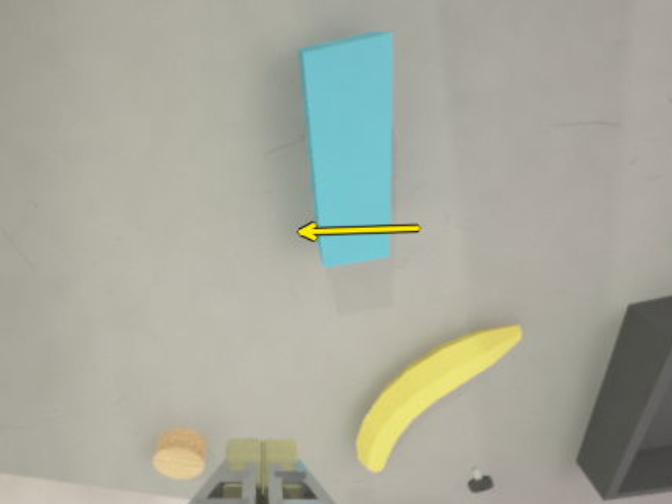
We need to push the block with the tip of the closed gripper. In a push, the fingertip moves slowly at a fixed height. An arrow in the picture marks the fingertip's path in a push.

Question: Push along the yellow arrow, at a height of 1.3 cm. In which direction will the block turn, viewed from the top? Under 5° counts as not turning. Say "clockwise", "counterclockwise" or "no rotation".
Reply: clockwise
